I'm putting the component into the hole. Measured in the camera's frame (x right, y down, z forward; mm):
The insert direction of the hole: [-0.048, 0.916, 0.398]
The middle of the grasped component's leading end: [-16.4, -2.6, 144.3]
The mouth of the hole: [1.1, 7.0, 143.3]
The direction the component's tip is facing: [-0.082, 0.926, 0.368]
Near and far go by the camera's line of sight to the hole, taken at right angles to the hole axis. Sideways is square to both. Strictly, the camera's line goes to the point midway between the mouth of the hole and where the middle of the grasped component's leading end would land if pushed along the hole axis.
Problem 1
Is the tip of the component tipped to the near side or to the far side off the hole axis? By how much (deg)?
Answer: Near side, 2 degrees

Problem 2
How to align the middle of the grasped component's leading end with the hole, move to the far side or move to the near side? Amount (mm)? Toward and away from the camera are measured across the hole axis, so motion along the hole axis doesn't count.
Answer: Near side, 5.4 mm

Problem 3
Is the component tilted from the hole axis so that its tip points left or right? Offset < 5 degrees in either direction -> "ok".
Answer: ok

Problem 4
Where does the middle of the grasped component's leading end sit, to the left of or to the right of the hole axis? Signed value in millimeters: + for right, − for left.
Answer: -17.7
